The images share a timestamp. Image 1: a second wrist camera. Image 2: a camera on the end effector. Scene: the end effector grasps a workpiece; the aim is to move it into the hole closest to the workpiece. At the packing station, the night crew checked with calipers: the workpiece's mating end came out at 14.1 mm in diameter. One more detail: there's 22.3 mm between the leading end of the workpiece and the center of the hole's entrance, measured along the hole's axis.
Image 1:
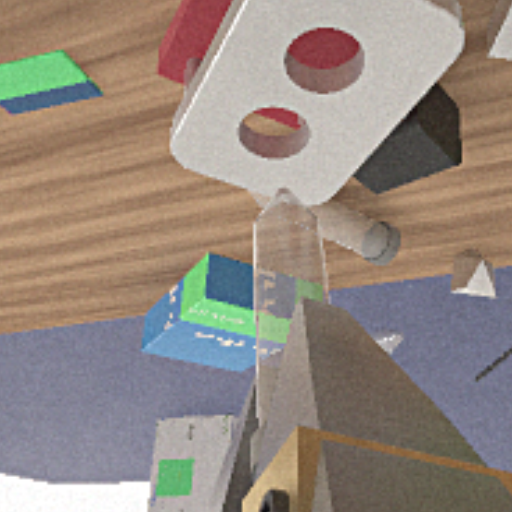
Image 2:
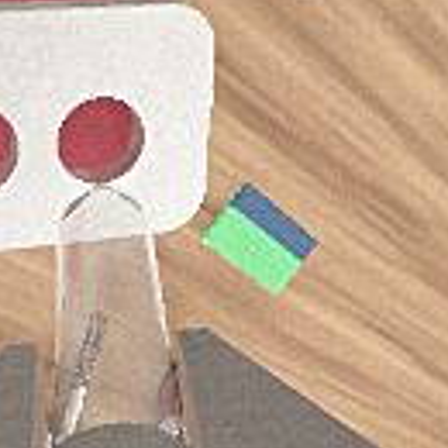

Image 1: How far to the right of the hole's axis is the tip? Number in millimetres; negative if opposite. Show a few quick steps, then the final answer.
Tip at (283, 193), hole at (274, 134)
Gap along the axis ≈ 22.3 mm
Pushed straight in, it lands at (283, 117)
Its miss has a component of 9.1 px right
Scale that way ≈ 4.27 px/mm
Offset = 9.1 / 4.27 = 2.1 mm
Answer: 2.1
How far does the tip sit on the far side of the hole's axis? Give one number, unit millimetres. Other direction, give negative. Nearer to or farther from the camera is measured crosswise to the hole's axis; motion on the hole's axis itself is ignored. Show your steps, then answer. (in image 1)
Image 1: tip at (283, 193), hole at (274, 134)
Image 2: tip at (102, 193), hole at (101, 141)
Let g be the gap along the axis, d the offset away from image 1's camera, and s the offset to the right in image 1
s ≈ 2.1 mm
In image 1 it looks 12.4 mm out along the axis: 0.72 g + 0.69 d - 0.01 s = 12.4
In image 2 it looks -5.0 mm across the axis (right is positive): 0.99 d + 0.16 s = -5.0
Solving: g = 22.4 mm, d = -5.4 mm
Answer: -5.4
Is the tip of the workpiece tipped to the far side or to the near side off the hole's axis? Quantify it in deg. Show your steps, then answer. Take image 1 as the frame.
If it were straight, the workpiece would be seen about 51° from end-on
It's seen about 37° from end-on
Its back end leans 51 - 37 = 14° to the near side, so its tip points to the far side
Answer: far side, 14°
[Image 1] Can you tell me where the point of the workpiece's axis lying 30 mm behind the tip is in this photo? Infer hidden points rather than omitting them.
(291, 290)
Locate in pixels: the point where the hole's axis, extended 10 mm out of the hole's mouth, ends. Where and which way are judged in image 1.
(274, 166)
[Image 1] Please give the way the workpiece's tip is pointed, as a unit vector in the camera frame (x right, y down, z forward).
[-0.09, -0.77, 0.63]
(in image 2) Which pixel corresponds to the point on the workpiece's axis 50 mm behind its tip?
(114, 392)
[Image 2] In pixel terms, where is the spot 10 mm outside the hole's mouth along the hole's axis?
(115, 160)
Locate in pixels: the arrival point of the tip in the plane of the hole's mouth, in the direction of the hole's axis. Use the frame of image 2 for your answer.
(70, 146)
